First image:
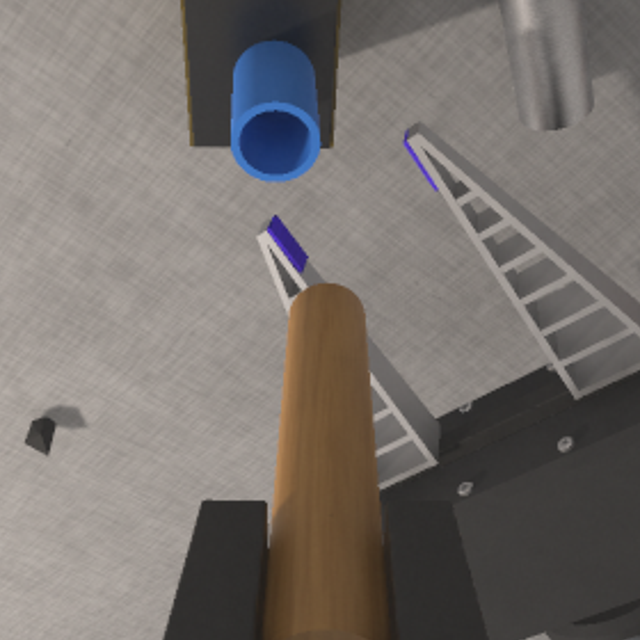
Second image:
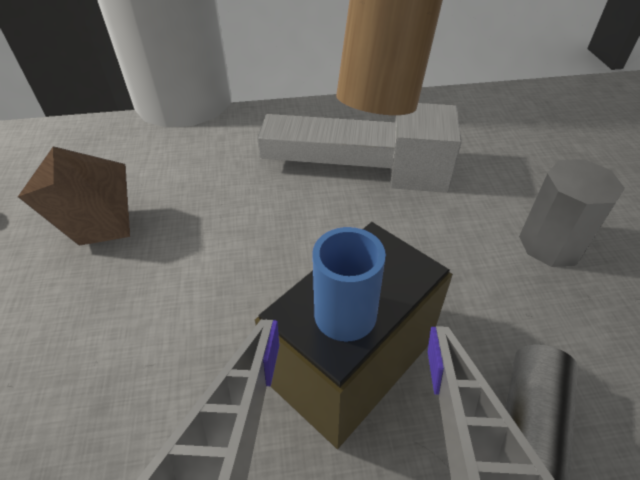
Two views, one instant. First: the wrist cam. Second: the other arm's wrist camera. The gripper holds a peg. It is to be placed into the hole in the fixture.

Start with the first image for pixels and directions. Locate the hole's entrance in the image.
[275, 143]

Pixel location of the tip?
[327, 318]

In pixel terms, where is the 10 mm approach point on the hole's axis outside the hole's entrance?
[276, 164]

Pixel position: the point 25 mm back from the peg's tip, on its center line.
[326, 374]

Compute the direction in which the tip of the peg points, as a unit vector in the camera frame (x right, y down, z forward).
[0.01, -0.49, 0.87]

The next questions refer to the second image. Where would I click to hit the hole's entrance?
[348, 253]

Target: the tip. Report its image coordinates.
[376, 100]

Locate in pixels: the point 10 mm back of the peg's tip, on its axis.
[386, 49]

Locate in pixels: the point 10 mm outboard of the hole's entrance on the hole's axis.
[349, 231]

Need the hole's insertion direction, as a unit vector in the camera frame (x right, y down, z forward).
[0.00, 0.67, 0.74]

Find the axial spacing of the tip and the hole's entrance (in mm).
61.2

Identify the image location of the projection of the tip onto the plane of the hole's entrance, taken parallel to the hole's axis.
[360, 283]

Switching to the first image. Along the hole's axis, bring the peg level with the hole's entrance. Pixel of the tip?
[315, 166]

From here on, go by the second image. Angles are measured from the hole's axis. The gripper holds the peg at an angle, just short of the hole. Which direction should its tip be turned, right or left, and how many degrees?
Right, 6 degrees

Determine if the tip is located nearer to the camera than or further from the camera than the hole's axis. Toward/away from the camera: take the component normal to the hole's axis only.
nearer

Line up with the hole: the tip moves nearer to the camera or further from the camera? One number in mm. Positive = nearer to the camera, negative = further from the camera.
-11.7

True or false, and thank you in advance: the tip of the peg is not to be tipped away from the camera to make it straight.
False

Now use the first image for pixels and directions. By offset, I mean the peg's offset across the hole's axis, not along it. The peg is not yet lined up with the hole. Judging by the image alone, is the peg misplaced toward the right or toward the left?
Toward the right

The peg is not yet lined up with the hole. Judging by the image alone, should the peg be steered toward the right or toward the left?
Toward the left
